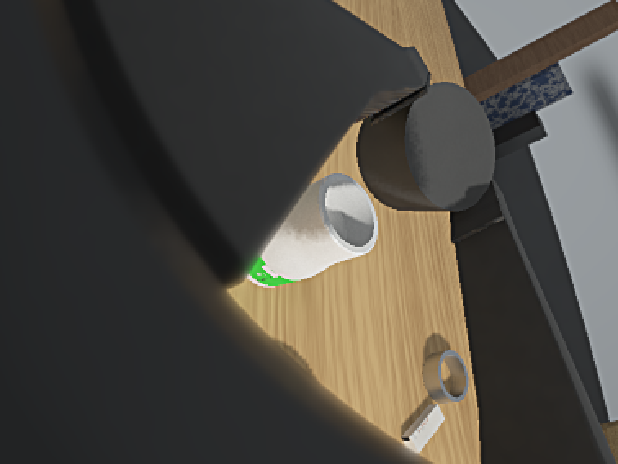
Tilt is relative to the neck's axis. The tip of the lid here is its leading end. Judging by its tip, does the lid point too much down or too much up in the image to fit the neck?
up

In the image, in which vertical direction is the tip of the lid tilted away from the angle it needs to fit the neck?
Up

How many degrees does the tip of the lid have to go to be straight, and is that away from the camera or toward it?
24°, toward the camera

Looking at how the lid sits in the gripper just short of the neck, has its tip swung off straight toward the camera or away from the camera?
Its tip has swung 24° away from the camera.

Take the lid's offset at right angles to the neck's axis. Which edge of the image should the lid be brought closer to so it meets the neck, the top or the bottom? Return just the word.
bottom

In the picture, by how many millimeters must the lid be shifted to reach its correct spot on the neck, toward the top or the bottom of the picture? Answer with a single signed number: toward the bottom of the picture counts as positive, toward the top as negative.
+12.3 mm

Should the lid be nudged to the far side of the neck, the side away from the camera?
Yes

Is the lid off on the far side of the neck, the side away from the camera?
No
